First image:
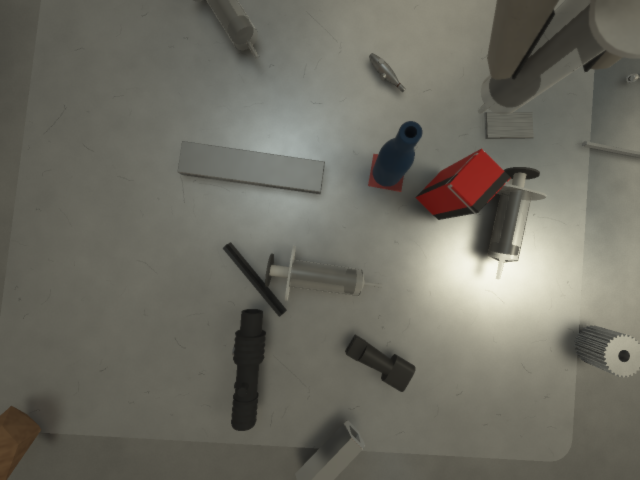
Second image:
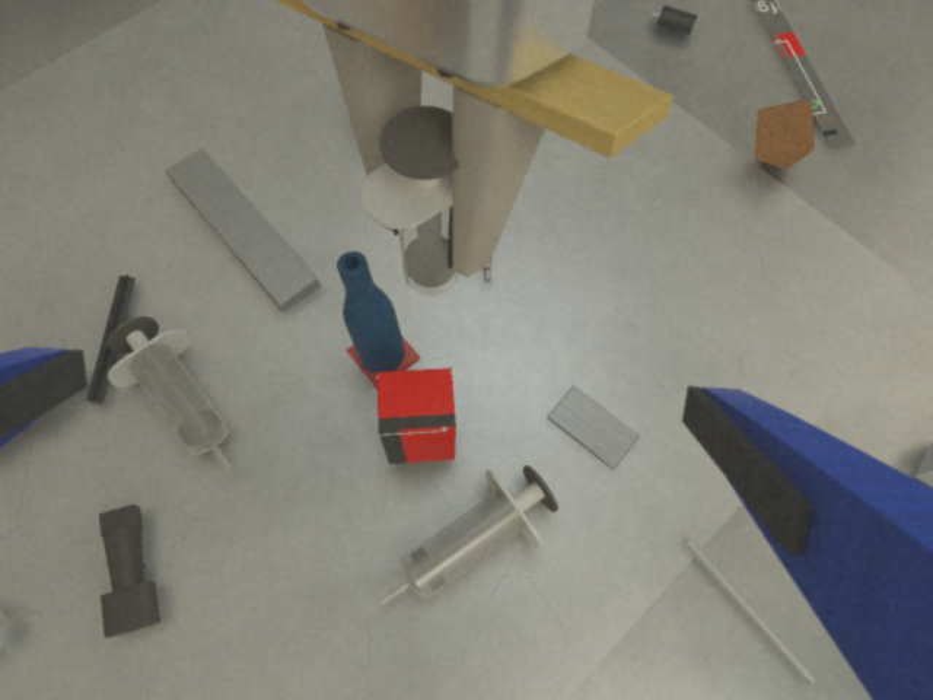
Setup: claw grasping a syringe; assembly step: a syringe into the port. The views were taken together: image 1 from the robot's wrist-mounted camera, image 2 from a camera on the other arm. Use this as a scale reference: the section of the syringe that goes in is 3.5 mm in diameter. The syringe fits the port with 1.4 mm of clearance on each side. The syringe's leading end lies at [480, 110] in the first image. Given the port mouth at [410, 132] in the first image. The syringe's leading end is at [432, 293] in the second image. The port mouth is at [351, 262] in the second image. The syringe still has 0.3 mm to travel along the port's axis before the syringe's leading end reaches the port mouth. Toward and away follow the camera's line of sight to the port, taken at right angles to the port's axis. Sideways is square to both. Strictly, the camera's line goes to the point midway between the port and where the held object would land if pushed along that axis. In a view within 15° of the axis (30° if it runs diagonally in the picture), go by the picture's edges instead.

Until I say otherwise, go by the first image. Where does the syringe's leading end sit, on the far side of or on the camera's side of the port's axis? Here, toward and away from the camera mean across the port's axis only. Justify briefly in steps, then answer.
The first image: tip at [480, 110], port at [410, 132]
The second image: tip at [432, 293], port at [351, 262]
Let g be the gap along the axis, d the offset away from the first image's camera, and s the offset to the right in the first image
s ≈ 20.6 mm
In the first image it looks 23.3 mm out along the axis: 0.44 g + 0.89 d - 0.13 s = 23.3
In the second image it looks -20.1 mm out along the axis: 0.61 g - 0.14 d - 0.78 s = -20.1
Solving: g = 0.1 mm, d = 29.1 mm
Final answer: far side

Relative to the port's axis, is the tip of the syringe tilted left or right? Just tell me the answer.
left
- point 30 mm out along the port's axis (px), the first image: [429, 100]
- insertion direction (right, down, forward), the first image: [0.07, 0.05, 1.00]
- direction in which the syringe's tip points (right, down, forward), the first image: [-0.03, 0.04, 1.00]
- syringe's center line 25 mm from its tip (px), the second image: [430, 258]
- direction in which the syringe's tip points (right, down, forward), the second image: [-0.01, 0.40, 0.92]
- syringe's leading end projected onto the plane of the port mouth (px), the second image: [433, 294]
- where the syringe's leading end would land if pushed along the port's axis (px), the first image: [480, 111]
